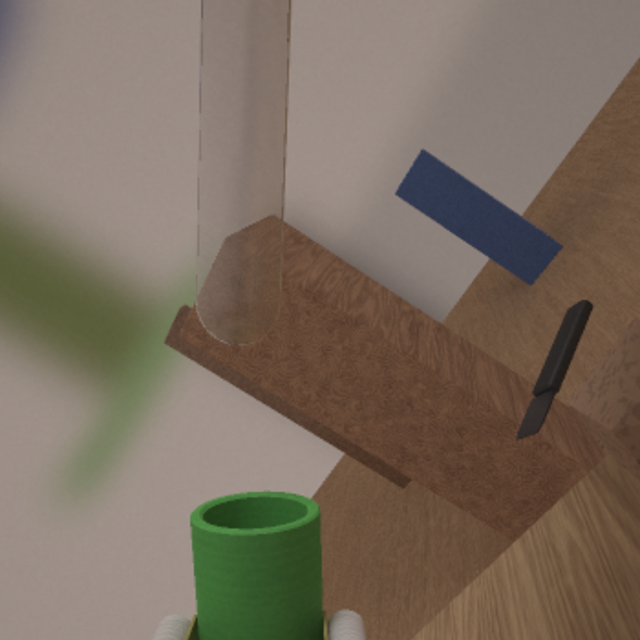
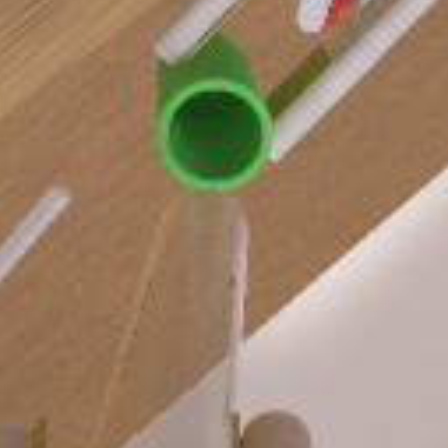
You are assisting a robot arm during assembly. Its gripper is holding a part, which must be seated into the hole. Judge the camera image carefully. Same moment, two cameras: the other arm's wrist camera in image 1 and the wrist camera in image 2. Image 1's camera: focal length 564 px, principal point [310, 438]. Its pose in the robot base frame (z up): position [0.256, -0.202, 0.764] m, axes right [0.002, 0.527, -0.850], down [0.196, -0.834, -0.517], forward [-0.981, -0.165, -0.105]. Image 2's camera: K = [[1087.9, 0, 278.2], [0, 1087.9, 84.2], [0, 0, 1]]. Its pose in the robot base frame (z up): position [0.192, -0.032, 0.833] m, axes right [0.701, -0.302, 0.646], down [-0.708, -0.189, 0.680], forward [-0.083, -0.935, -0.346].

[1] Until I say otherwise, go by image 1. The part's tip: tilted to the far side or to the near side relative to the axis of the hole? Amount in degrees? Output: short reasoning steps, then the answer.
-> Tip at [237, 344]
50 mm back along its center line: [245, 53]
If it were straight, that would be at [220, 42]
The difference has a component of 8.7 px to the far side
At about 2.84 px/mm, that's 8.7 / 2.84 = 3.1 mm
Its rear end leans asin(3.1 / 50) = 4° that way, so its tip points to the near side
So: 4° to the near side
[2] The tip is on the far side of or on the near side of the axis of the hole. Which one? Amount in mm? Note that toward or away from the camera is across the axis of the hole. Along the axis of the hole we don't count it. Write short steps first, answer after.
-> Image 1: tip at [237, 344], hole at [255, 509]
Image 2: tip at [205, 218], hole at [214, 136]
Let g be the gap along the axis, d the offset away from image 1's camera, and s the offset to the right in image 1
s ≈ -1.8 mm
In image 1 it looks 30.4 mm out along the axis: 0.95 g + 0.31 d = 30.4
In image 2 it looks -4.2 mm across the axis (right is positive): -0.73 d - 0.68 s = -4.2
Solving: g = 29.6 mm, d = 7.4 mm
So: 7.4 mm to the far side
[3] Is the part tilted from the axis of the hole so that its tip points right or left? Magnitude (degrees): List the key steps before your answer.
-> Tip at [237, 344]
50 mm back along its center line: [245, 53]
If it were straight, that would be at [220, 42]
The difference has a component of 24.3 px right
At about 5.91 px/mm, that's 24.3 / 5.91 = 4.1 mm
Its rear end leans asin(4.1 / 50) = 5° that way, so its tip points left
So: 5° left
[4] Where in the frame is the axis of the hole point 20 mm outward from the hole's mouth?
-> [250, 400]
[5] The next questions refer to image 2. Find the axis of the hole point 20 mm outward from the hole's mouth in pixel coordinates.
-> [220, 164]
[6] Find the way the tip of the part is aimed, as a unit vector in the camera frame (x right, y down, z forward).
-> [0.00, -0.22, 0.98]
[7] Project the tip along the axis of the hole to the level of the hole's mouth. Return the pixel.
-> [200, 169]
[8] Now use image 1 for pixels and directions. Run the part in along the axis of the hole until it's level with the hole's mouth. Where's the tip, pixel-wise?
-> [245, 498]
